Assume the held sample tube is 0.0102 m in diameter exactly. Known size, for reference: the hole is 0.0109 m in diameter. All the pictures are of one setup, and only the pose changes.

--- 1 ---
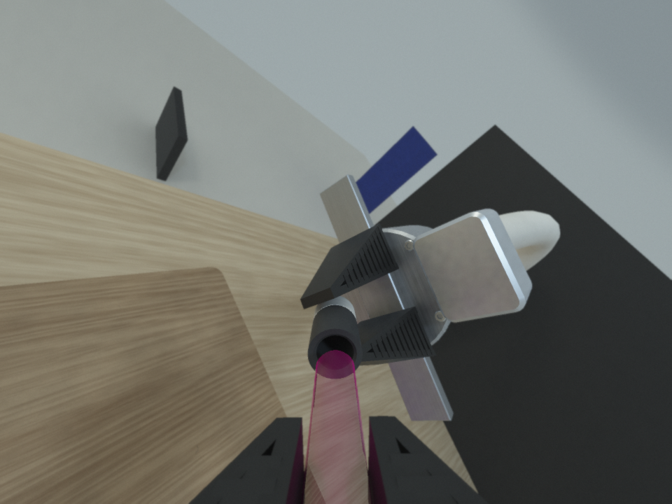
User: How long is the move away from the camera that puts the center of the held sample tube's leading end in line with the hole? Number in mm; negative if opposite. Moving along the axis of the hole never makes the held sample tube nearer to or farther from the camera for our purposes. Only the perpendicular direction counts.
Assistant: 0.0

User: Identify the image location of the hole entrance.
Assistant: [335, 354]

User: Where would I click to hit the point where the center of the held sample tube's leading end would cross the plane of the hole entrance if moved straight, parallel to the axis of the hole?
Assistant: [335, 354]

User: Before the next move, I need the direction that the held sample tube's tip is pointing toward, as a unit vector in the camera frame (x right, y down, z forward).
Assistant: [-0.01, -0.18, 0.98]

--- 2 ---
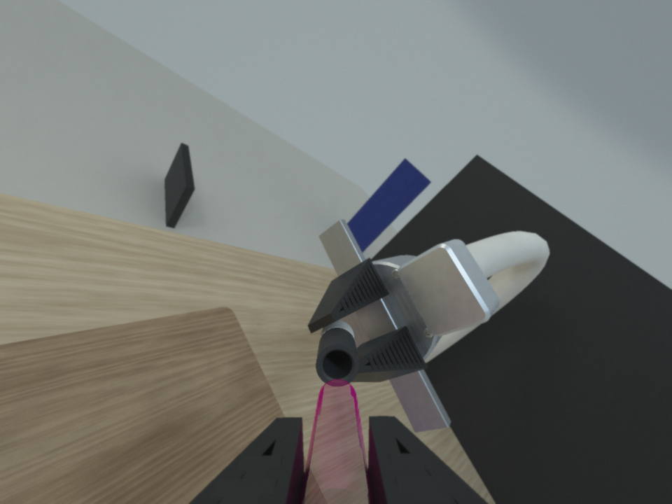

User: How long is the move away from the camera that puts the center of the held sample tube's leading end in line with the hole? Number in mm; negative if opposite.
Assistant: +4.4

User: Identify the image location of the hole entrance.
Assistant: [337, 365]

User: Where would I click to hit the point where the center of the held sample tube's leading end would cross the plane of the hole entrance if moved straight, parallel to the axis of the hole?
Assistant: [337, 354]

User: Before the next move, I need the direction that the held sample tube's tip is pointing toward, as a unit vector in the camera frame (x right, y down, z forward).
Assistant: [0.01, 0.11, 0.99]

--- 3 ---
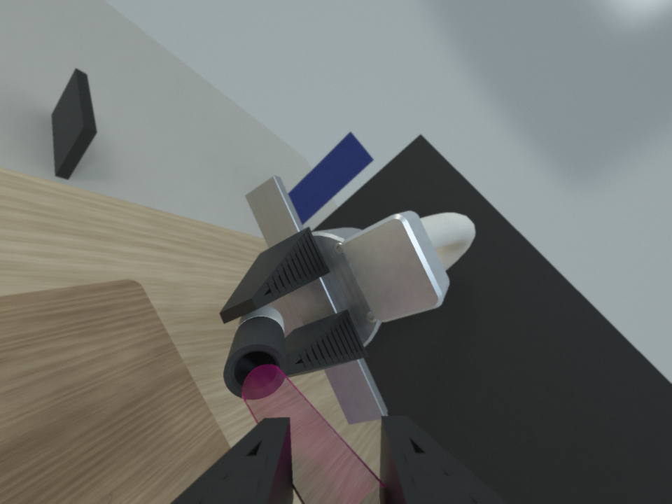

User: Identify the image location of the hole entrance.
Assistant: [255, 372]

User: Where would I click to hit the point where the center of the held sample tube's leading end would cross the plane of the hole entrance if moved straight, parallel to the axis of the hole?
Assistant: [262, 371]

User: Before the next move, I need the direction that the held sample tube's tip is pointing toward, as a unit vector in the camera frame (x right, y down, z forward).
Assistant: [-0.60, -0.12, 0.79]

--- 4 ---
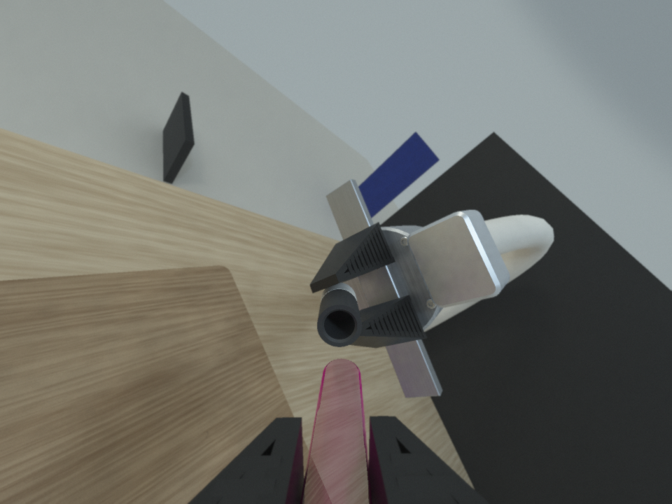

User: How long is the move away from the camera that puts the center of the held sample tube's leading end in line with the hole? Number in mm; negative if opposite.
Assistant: -3.1

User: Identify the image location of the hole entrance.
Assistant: [339, 326]

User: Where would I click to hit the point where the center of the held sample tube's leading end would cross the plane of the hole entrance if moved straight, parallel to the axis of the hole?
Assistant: [340, 334]

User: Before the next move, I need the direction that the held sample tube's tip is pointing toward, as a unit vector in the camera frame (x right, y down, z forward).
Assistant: [0.04, -0.10, 0.99]

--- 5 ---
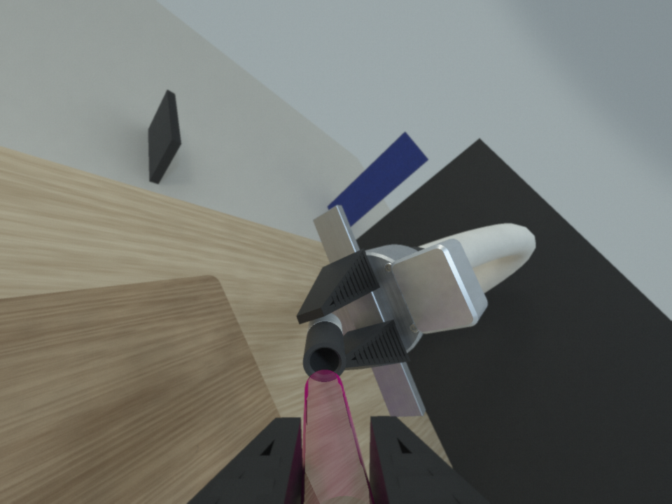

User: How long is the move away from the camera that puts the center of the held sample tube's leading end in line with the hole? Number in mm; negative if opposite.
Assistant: +8.8

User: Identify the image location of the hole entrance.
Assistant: [324, 362]

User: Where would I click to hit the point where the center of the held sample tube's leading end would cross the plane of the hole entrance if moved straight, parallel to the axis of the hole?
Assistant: [324, 340]

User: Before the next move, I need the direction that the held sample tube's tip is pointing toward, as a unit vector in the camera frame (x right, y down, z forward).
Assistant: [-0.10, 0.02, 0.99]

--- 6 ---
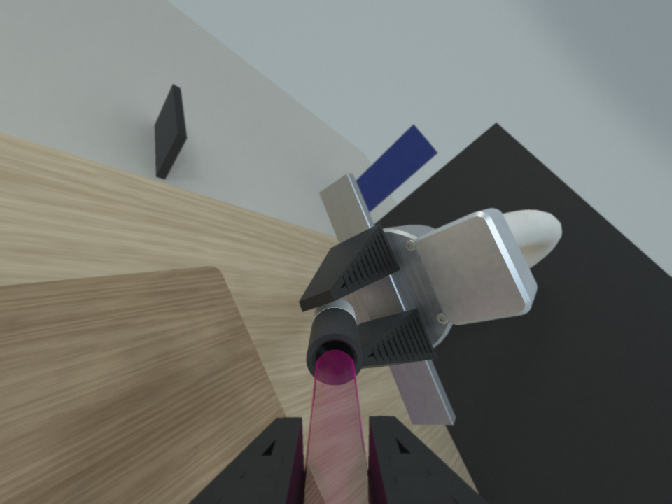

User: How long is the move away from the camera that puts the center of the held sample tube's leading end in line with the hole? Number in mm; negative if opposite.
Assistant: +0.2

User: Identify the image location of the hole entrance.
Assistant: [334, 360]

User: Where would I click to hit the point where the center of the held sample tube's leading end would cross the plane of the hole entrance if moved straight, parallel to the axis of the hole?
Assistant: [335, 359]

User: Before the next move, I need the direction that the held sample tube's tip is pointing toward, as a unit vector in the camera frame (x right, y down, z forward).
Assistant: [-0.01, -0.18, 0.98]

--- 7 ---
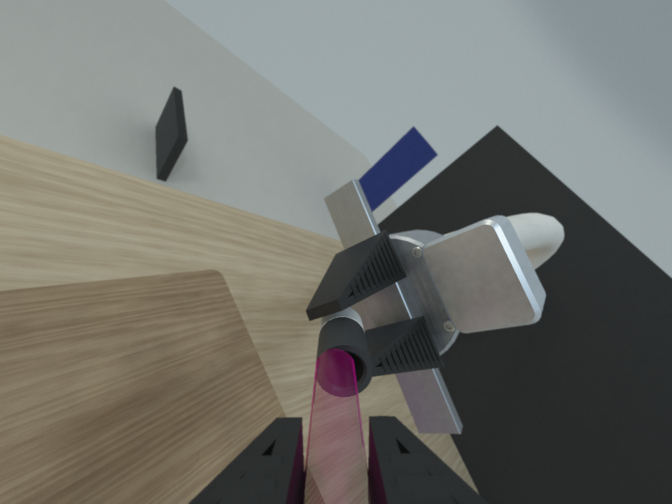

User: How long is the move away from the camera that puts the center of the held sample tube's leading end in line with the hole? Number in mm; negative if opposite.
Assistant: +3.1

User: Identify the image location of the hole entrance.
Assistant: [344, 371]

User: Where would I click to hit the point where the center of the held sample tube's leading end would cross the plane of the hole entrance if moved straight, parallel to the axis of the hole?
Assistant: [335, 361]

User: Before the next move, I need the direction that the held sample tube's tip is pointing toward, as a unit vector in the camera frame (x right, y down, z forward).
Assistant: [-0.01, -0.20, 0.98]
